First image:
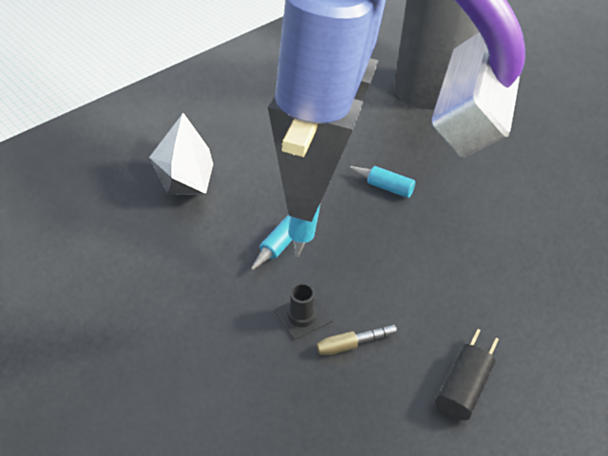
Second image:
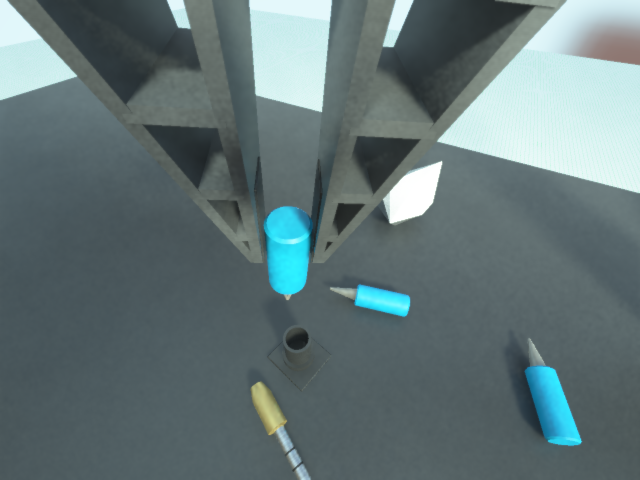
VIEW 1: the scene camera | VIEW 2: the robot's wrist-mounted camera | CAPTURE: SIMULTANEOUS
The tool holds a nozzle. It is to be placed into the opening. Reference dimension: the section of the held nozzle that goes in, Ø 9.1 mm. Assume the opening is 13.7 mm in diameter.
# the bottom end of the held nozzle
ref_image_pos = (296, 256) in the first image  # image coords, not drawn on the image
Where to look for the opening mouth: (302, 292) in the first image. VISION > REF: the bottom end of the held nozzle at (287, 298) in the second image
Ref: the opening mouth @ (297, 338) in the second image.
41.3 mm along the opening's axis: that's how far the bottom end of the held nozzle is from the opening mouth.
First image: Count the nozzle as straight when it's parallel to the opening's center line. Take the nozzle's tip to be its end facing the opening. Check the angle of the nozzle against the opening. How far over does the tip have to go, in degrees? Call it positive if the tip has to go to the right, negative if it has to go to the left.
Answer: +6°
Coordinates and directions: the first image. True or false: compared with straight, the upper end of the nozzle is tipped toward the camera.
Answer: False
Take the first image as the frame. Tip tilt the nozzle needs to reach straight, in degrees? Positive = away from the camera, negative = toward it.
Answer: +2°
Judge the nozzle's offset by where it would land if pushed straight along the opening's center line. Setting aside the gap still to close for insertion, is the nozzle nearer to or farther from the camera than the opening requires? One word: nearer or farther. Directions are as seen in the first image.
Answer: nearer
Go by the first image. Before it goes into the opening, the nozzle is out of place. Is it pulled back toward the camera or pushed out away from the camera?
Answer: Pulled back
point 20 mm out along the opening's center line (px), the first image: (302, 274)
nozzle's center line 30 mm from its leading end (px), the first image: (302, 222)
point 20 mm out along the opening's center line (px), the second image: (295, 323)
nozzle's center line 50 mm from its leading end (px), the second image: (288, 236)
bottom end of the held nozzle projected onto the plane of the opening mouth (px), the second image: (292, 333)
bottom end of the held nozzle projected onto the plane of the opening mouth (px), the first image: (296, 295)
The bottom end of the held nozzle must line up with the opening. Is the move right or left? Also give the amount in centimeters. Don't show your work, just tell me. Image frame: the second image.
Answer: right, 0.26 cm
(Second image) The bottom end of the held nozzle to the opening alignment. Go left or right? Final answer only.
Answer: right
